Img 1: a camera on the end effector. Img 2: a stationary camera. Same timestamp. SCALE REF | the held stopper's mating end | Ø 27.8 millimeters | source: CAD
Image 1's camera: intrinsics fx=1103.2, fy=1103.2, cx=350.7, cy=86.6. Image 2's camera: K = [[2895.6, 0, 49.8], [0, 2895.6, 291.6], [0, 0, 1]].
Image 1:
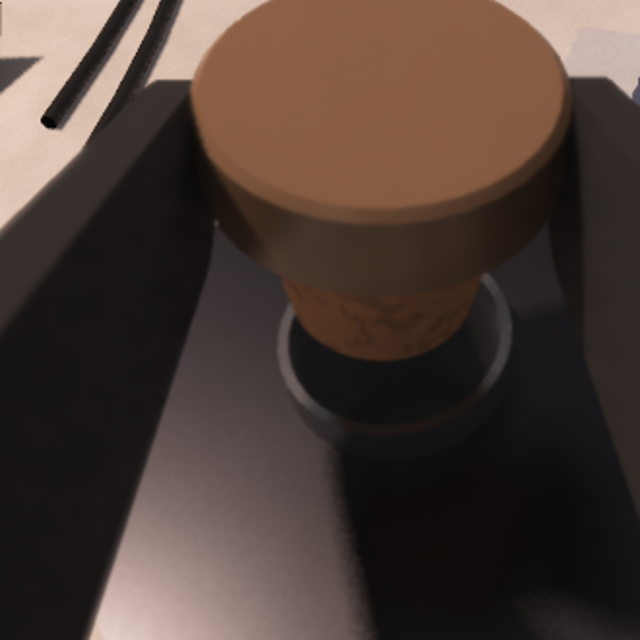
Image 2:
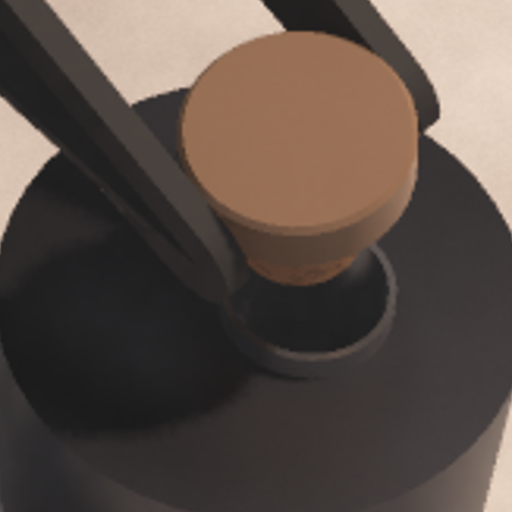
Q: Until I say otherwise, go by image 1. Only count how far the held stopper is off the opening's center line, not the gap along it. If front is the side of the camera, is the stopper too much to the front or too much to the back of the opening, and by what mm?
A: Too much to the front, 3.5 mm.

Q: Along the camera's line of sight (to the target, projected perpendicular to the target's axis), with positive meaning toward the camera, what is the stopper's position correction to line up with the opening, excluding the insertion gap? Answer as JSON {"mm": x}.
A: {"mm": -3.5}

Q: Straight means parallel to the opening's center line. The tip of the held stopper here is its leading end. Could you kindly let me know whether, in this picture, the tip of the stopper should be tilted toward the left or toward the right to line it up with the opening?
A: The tip should be tilted toward the right.
